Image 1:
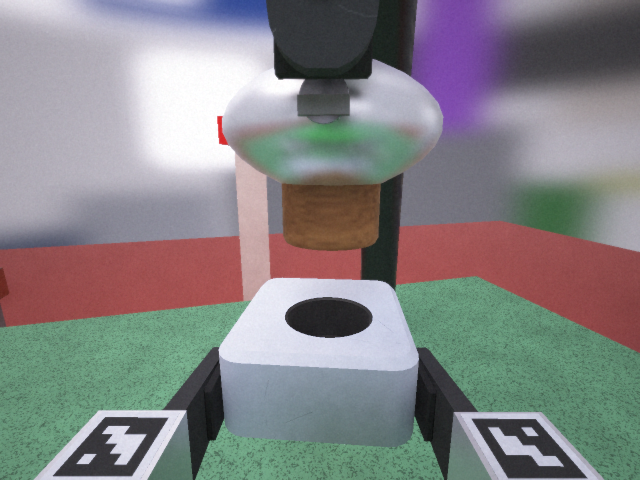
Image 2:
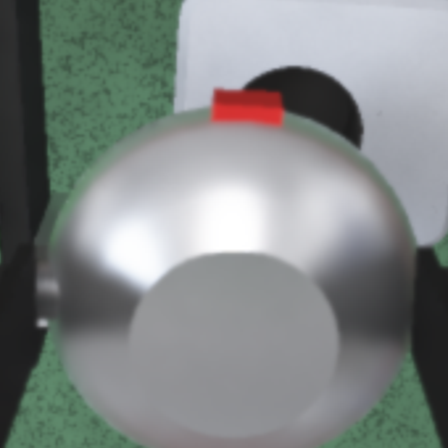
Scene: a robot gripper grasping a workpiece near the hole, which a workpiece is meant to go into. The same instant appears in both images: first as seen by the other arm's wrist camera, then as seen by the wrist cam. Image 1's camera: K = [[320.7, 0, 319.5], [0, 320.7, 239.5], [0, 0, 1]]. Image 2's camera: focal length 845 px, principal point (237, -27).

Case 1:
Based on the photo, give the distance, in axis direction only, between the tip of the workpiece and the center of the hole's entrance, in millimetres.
25
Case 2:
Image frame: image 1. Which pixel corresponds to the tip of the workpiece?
(330, 239)
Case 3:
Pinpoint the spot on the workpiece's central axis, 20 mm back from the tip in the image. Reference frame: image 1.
(331, 153)
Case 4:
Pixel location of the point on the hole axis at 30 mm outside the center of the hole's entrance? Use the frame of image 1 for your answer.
(329, 213)
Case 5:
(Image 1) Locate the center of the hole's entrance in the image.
(328, 314)
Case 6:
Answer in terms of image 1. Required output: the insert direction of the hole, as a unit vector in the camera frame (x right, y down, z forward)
[0.00, 0.97, 0.23]
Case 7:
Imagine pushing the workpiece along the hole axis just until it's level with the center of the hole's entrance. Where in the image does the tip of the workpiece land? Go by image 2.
(231, 134)
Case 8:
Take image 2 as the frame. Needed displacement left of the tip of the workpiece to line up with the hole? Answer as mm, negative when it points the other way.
-11
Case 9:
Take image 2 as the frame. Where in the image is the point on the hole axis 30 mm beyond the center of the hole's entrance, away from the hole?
(308, 208)
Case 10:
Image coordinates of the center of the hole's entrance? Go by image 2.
(293, 133)
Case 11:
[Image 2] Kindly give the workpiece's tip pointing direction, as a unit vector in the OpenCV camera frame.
[-0.01, -0.19, 0.98]
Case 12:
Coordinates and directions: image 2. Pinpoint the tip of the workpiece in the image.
(232, 196)
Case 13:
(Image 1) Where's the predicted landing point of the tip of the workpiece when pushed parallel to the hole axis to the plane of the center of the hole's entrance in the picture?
(329, 334)
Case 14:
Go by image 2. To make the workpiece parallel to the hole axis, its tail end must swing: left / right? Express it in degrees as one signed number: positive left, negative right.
0
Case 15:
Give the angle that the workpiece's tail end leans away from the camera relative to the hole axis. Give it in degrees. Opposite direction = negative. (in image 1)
0
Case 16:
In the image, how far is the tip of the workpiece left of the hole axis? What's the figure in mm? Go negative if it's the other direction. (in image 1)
0
